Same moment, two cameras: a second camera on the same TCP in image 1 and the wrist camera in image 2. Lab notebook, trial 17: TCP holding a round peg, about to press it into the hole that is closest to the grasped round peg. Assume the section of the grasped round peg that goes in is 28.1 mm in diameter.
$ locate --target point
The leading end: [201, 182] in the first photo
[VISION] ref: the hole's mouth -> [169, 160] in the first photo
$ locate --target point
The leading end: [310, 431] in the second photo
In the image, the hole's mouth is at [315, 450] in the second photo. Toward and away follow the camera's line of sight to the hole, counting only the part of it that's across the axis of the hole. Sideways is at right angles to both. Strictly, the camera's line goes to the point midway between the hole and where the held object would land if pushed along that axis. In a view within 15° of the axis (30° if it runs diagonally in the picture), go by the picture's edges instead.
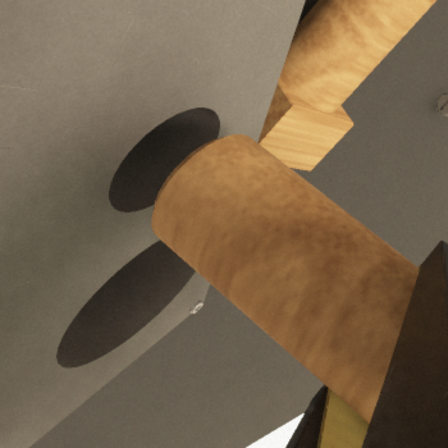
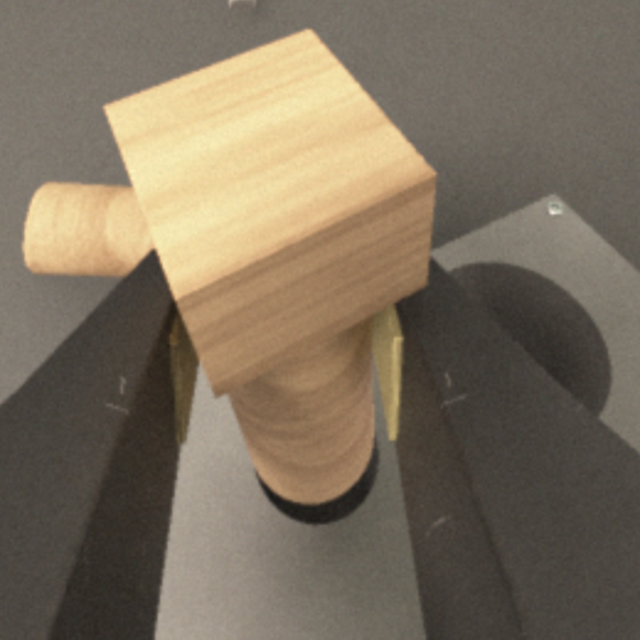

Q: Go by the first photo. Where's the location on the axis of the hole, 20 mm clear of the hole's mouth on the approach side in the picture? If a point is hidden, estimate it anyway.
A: [234, 216]
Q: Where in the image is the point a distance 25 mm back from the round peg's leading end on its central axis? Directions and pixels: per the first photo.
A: [286, 251]
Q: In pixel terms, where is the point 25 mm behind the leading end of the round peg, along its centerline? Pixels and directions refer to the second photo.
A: [302, 384]
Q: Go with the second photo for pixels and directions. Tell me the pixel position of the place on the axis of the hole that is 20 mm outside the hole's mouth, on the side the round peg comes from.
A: [314, 410]
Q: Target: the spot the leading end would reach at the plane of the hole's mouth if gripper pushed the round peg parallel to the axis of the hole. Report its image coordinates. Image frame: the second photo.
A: [311, 449]
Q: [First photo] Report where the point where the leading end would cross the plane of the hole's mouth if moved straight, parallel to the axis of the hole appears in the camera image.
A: [171, 156]
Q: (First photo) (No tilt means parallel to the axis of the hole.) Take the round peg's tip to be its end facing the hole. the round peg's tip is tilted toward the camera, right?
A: no
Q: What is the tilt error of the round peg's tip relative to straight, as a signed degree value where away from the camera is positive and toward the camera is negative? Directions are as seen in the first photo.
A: +5°
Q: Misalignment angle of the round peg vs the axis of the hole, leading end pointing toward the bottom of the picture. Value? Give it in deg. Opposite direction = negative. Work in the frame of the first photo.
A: 1
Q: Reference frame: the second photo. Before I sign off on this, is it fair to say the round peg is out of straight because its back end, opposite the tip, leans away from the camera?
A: No
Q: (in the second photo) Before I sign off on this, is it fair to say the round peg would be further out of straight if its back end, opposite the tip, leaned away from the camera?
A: No
